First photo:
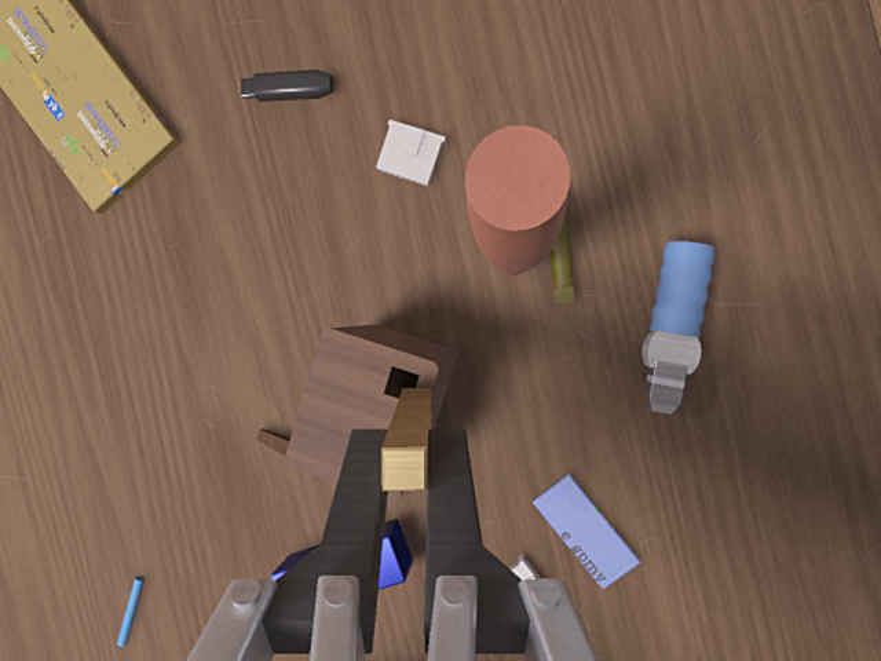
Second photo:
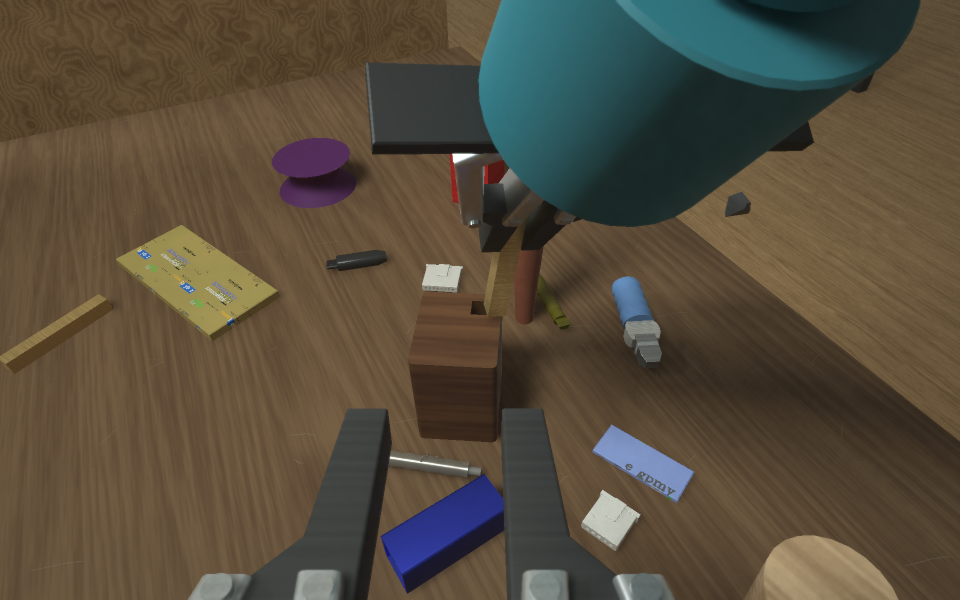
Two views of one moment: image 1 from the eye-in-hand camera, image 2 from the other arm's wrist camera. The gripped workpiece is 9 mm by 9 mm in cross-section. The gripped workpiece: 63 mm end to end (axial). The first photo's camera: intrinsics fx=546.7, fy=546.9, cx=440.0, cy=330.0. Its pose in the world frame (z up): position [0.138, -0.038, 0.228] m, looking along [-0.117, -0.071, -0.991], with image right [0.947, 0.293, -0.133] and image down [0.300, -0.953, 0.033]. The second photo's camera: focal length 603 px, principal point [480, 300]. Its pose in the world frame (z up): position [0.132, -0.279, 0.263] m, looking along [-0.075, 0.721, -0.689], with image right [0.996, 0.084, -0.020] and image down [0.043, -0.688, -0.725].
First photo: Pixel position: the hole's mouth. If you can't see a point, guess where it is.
[401, 384]
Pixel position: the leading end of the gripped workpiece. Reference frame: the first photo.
[417, 401]
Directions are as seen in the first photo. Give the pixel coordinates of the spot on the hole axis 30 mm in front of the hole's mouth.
[378, 399]
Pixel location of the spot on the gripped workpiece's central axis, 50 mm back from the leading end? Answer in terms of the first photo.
[408, 450]
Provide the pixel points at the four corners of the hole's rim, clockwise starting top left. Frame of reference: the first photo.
[391, 365], [419, 374], [411, 403], [383, 393]
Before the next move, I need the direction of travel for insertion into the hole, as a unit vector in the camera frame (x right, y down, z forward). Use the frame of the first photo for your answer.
[0.13, -0.03, 0.99]
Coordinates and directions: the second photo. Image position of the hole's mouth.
[481, 308]
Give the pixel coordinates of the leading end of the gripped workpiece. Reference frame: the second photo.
[494, 310]
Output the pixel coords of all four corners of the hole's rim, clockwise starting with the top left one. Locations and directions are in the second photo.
[472, 300], [491, 301], [490, 315], [470, 314]
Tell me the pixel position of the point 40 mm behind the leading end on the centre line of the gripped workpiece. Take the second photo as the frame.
[507, 246]
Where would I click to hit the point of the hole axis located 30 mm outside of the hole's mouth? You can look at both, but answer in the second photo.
[479, 260]
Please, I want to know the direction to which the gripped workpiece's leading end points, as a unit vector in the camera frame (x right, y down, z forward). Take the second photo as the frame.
[-0.12, 0.70, 0.70]
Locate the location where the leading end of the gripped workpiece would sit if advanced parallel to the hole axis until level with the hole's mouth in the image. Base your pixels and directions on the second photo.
[494, 313]
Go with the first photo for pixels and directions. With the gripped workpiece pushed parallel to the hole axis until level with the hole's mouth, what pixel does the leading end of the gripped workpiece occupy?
[418, 400]
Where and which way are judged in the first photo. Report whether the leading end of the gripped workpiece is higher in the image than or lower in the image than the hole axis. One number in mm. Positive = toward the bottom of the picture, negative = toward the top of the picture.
5
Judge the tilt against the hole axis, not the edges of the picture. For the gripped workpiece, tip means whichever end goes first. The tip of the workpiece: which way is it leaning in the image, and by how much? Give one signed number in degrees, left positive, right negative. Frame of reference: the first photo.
8°
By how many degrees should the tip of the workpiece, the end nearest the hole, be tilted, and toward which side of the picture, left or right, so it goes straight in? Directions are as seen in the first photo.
8° to the right
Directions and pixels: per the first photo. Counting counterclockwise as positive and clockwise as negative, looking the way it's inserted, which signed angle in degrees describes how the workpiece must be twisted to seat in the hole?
-17°
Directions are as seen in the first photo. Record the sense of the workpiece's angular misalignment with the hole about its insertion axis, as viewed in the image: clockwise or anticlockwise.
anticlockwise
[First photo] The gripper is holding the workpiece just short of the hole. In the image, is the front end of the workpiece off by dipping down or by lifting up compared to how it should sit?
up
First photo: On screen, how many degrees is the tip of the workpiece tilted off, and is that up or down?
3°, up
